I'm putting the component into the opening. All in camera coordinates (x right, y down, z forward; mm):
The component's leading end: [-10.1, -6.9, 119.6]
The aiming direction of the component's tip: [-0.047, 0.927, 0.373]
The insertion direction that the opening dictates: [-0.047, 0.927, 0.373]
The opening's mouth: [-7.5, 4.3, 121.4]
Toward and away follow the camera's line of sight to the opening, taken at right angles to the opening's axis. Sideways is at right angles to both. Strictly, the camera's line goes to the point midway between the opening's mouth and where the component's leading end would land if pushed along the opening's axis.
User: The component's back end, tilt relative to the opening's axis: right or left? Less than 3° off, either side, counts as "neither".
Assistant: neither
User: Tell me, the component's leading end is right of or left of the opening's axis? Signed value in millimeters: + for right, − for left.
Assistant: -3.0
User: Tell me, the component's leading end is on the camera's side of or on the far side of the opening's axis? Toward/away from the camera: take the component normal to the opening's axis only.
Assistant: far side
